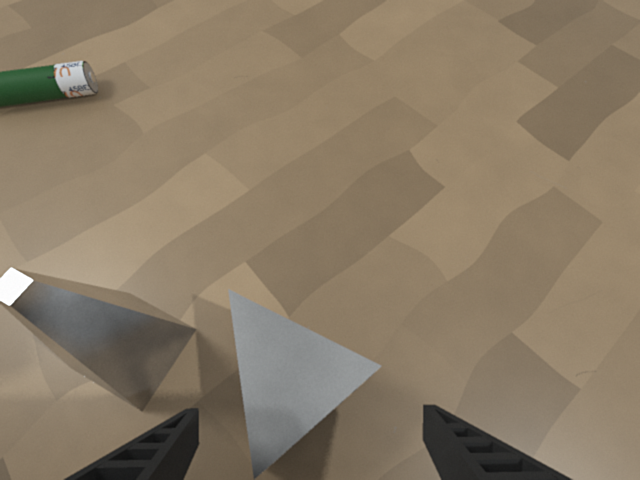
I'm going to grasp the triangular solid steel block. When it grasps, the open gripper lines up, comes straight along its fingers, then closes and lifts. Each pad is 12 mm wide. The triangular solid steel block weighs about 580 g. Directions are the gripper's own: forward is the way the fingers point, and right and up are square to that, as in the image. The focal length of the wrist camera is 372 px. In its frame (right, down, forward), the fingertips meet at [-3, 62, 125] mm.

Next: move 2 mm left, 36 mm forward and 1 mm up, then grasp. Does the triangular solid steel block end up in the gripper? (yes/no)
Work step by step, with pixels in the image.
Open fingertips: [219, 379] and [393, 377]
Their height above the table: 20 mm
Way in: clear.
The fingers overlap it by 25 mm from their tips.
Width at the pads: 55 mm
Once gripped, the pads press on it about 5° from head-on.
Weight: about 580 g
Center of mass: [289, 377]
The pads can hold that.
Answer: yes
